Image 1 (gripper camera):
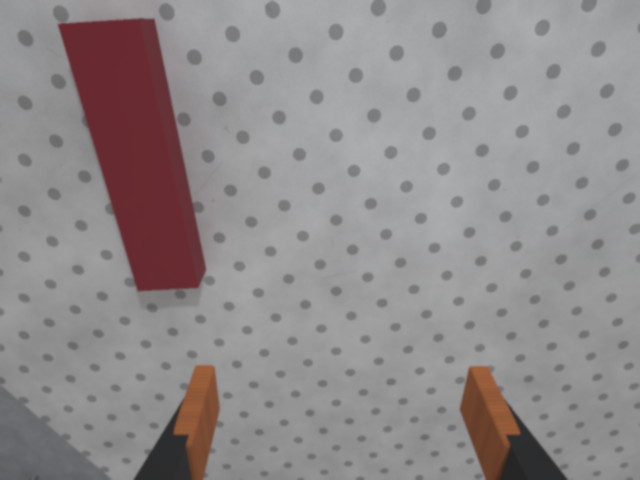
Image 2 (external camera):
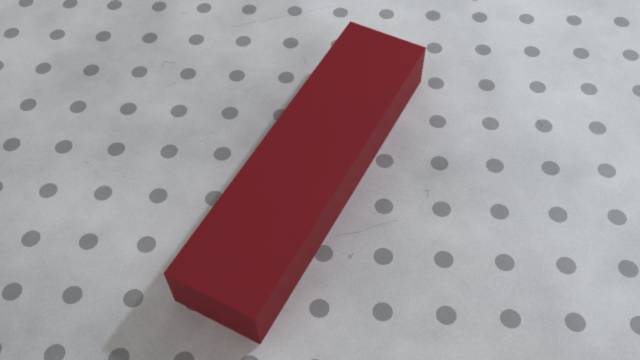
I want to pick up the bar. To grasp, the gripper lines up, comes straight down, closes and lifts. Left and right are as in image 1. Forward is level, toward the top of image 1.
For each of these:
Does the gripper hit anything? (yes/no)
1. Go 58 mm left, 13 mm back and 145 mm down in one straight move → yes
